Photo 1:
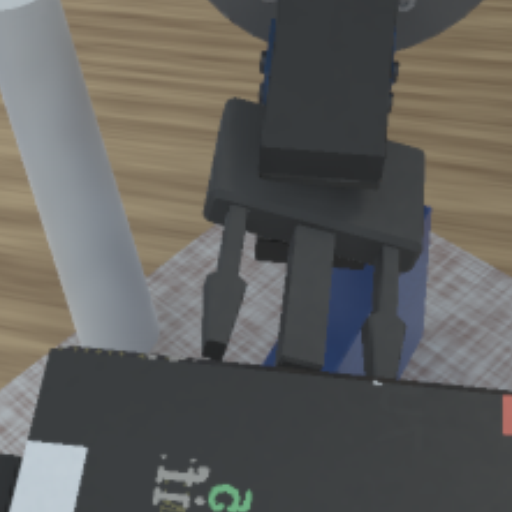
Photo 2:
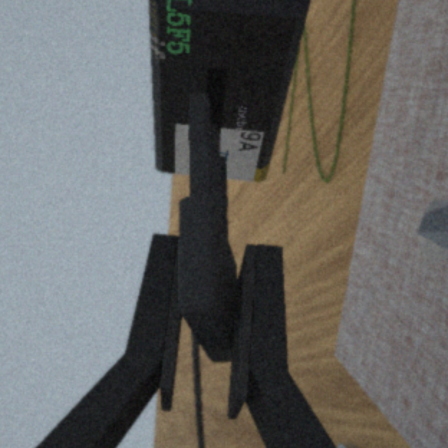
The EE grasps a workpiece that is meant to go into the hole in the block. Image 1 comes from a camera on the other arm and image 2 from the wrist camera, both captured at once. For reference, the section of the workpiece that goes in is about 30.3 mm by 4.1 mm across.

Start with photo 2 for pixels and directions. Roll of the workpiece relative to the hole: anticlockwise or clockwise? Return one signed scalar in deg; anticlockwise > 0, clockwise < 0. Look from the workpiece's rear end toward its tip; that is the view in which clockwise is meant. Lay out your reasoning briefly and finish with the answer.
Across its tip, its midline runs from (200, 132) to (217, 129)
Matched to the hole, that would run from (200, 130) to (218, 131)
So it's rolled about 13° anticlockwise
Answer: 13

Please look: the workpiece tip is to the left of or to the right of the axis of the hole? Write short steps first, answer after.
Tip at (209, 130), hole at (214, 111)
Gap along the axis ≈ 7.9 mm
Pushed straight in, it lands at (212, 104)
Its miss has a component of 2.5 px to the left
Scale that way ≈ 4.14 px/mm
Offset = 2.5 / 4.14 = 0.6 mm
Answer: left

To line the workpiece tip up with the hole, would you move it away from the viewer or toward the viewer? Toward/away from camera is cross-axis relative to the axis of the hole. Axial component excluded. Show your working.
Photo 2: tip at (209, 130), hole at (214, 111)
Photo 1: tip at (298, 371), hole at (312, 424)
Let g be the gap along the axis, d the offset away from photo 2's camera, and s the offset to the right in photo 2
s ≈ -0.6 mm
In photo 2 it looks 4.5 mm out along the axis: 0.78 g + 0.62 d = 4.5
In photo 1 it looks -2.7 mm across the axis (right is positive): 1.0 d - 0.02 s = -2.7
Solving: g = 7.9 mm, d = -2.7 mm
Answer: away

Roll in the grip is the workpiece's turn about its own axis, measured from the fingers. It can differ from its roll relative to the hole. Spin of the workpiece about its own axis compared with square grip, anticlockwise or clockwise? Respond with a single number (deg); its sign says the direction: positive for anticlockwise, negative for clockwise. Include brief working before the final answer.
Across its tip, its midline runs from (200, 132) to (217, 129)
Square in the fingers, that would run from (200, 130) to (218, 131)
So it's rolled about 13° anticlockwise
Answer: 13

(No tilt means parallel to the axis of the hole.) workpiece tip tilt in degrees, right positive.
-6

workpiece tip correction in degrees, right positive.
6

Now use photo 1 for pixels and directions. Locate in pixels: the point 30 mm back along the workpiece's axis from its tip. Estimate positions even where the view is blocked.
(313, 223)

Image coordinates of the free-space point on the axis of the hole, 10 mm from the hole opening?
(318, 363)

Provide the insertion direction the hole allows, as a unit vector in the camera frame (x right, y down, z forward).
[-0.14, 0.88, -0.45]

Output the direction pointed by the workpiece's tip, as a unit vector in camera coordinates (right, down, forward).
[-0.13, 0.83, -0.54]

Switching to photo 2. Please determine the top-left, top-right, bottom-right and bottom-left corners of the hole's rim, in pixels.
(208, 66), (228, 68), (219, 148), (202, 147)

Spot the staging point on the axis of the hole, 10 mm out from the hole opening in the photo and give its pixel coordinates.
(210, 145)

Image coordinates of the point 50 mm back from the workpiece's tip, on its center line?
(212, 335)

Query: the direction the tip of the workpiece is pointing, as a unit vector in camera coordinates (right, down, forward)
[0.02, -0.89, 0.45]

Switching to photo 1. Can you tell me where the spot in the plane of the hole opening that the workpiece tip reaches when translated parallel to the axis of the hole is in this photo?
(292, 419)

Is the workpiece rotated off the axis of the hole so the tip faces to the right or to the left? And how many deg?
0°

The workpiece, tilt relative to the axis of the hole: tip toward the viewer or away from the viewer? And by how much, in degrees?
toward, 6°
